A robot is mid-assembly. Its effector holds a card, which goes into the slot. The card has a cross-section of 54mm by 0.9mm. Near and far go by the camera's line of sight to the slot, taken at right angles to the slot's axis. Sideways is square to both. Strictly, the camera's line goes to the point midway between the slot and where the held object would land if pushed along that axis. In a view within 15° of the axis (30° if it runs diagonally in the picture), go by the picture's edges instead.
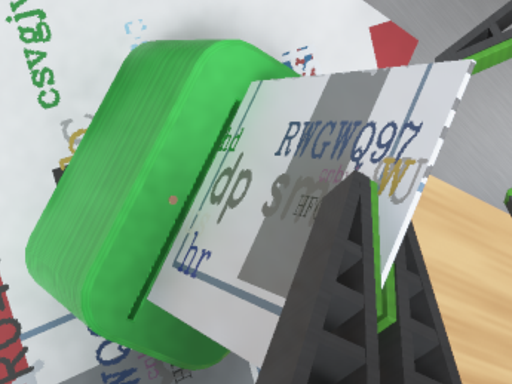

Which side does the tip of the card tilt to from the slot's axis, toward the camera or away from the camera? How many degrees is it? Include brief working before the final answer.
Tip at (202, 187)
50 mm back along its center line: (297, 205)
If it were straight, that would be at (316, 223)
The difference has a component of 23.6 px toward the camera
At about 4.75 px/mm, that's 23.6 / 4.75 = 5.0 mm
Its tail end leans asin(5.0 / 50) = 6° that way, so its tip points away from the camera
Final answer: 6 deg away
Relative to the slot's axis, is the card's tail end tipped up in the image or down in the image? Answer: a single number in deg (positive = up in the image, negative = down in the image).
2
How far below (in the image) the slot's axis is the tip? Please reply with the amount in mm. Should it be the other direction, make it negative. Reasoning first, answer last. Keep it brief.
Tip at (202, 187), slot at (186, 206)
Gap along the axis ≈ 2.1 mm
Pushed straight in, it lands at (198, 186)
Its miss has a component of 23.3 px up in the image
Scale that way ≈ 4.46 px/mm
Offset = 23.3 / 4.46 = 5.2 mm
Final answer: -5.2
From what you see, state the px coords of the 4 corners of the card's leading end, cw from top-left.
(249, 86), (252, 88), (152, 294), (149, 292)
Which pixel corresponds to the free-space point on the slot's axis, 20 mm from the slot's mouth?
(225, 221)
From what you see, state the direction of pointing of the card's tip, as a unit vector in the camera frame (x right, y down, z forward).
[-0.47, 0.03, 0.88]
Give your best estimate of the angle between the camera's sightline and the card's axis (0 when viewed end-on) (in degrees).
20
